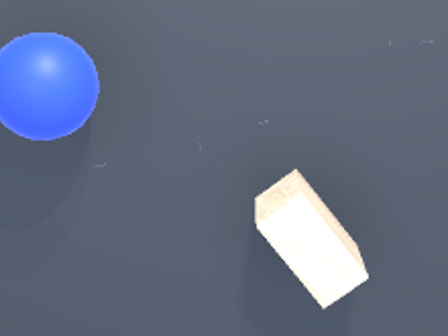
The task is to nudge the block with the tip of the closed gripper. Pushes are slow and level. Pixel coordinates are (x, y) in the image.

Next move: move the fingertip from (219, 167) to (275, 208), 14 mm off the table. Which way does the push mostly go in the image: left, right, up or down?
right

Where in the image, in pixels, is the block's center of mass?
(309, 236)

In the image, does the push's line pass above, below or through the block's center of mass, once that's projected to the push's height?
Through it

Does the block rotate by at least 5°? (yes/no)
no
